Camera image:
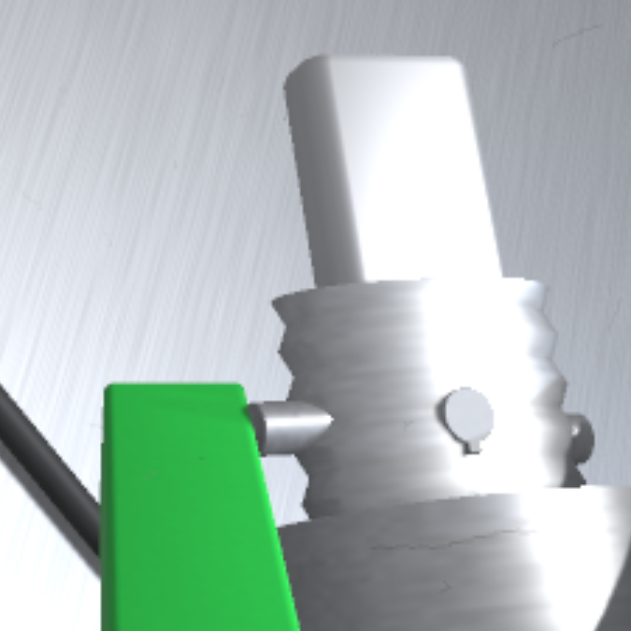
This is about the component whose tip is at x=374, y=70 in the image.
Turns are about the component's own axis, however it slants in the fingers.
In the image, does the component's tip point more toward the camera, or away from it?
away

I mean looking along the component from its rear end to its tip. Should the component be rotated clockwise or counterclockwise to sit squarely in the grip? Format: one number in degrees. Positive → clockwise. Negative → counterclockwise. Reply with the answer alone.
-17

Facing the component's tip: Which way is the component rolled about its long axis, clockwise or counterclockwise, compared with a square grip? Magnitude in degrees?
counterclockwise, 17°

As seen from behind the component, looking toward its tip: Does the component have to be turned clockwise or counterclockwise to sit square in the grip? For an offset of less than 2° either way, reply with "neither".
counterclockwise

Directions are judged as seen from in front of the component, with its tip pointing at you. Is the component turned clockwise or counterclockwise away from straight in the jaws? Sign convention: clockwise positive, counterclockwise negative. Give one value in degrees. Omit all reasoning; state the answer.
-17
